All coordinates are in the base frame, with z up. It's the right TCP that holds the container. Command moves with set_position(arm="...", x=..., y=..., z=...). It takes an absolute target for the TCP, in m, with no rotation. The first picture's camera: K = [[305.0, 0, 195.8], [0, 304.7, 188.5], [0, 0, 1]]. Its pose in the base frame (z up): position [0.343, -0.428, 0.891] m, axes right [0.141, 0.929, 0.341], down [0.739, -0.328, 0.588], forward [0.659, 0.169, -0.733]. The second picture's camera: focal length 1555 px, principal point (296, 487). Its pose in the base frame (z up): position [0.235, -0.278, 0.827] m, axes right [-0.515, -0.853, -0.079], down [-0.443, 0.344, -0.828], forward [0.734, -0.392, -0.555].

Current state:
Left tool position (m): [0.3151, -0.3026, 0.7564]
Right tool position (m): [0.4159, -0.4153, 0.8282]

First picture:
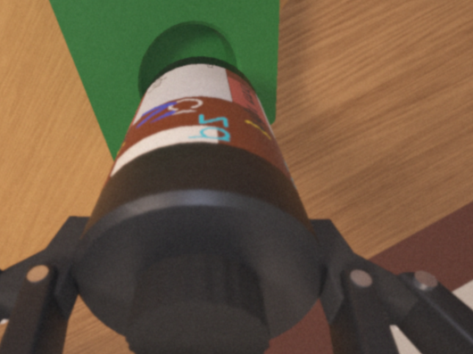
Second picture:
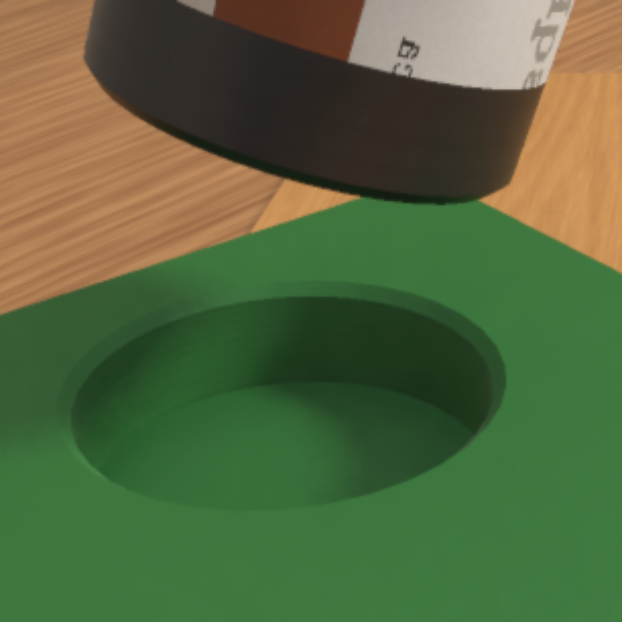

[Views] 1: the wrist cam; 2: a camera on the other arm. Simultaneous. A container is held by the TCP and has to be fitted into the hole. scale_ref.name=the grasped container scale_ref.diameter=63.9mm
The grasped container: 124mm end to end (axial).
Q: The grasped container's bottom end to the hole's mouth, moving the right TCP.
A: set_position(arm="right", x=0.4116, y=-0.4058, z=0.7901)
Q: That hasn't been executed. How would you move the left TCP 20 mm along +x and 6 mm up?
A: set_position(arm="left", x=0.3351, y=-0.3026, z=0.7624)
